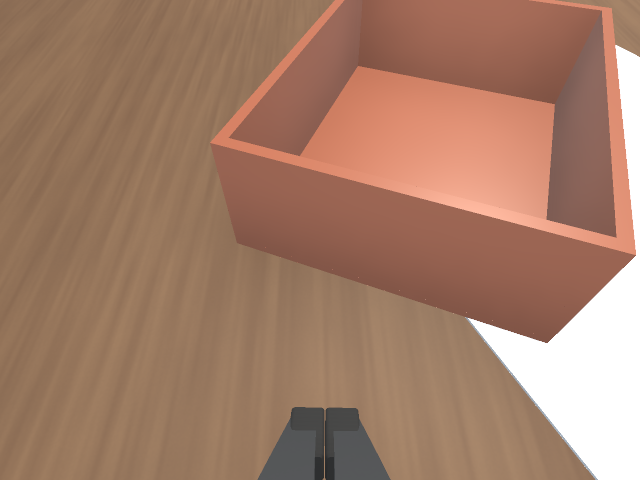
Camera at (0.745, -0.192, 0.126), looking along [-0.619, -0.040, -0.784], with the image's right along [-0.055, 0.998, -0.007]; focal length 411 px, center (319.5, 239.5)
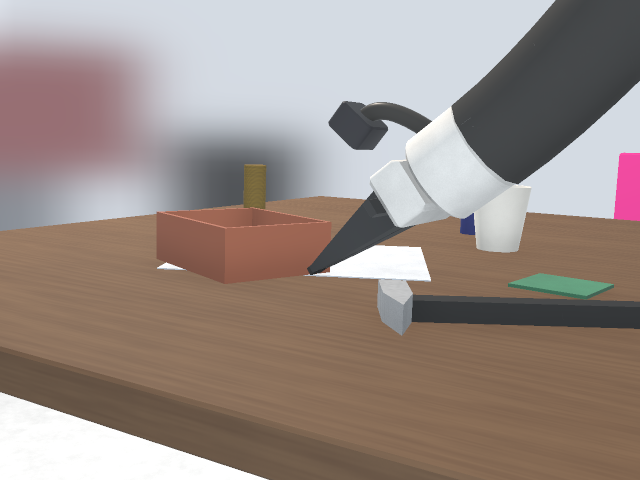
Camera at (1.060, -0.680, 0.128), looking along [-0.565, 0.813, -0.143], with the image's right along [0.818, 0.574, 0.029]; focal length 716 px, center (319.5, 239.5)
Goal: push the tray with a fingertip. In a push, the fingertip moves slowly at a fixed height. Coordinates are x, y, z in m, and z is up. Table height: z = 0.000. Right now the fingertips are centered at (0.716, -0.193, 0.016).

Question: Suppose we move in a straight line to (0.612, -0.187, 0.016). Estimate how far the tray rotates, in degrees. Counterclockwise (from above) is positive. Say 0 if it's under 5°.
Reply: -15
